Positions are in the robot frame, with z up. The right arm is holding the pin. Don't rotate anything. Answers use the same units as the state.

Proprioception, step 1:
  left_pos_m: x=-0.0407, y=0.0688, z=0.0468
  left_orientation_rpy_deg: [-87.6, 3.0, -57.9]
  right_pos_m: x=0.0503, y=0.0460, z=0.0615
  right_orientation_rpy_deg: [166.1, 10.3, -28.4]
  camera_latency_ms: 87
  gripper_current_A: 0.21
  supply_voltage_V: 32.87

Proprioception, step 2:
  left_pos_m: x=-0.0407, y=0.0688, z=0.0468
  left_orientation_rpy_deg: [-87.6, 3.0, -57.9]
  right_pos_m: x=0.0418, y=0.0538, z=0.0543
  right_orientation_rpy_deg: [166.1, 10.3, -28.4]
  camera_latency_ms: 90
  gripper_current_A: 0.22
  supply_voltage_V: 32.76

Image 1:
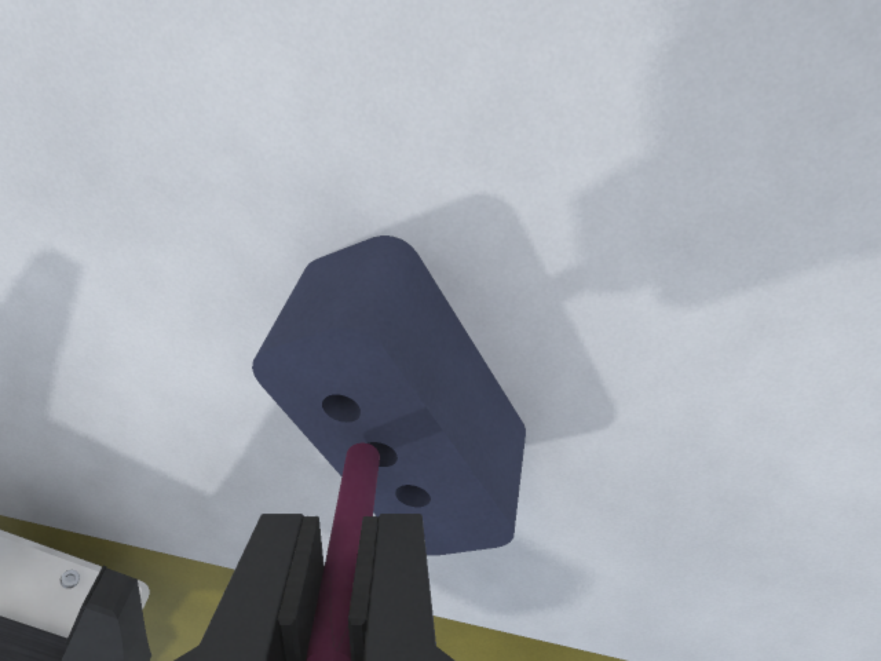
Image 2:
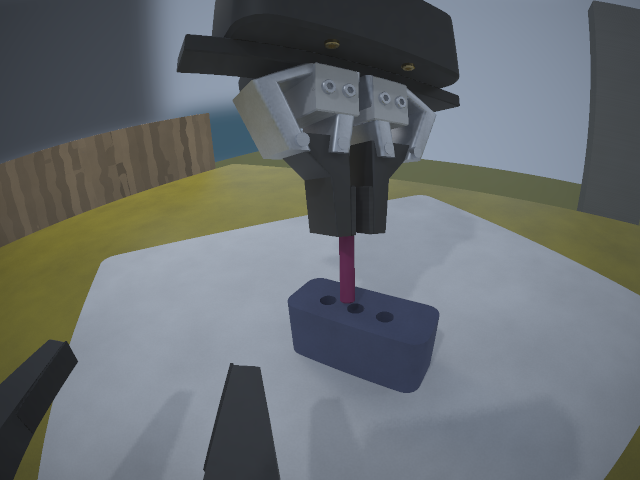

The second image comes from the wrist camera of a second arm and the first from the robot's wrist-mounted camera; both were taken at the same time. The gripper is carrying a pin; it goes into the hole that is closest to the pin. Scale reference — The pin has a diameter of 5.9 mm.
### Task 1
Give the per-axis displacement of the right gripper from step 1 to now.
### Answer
x=-0.0085, y=0.0078, z=-0.0072
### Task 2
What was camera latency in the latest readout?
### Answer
90 ms
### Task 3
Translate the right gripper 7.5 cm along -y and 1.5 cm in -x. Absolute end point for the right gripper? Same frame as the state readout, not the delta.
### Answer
x=0.0268, y=-0.0212, z=0.0543
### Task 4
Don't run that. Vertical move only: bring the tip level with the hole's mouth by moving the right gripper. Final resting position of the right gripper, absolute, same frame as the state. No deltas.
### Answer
x=0.0418, y=0.0538, z=0.0519
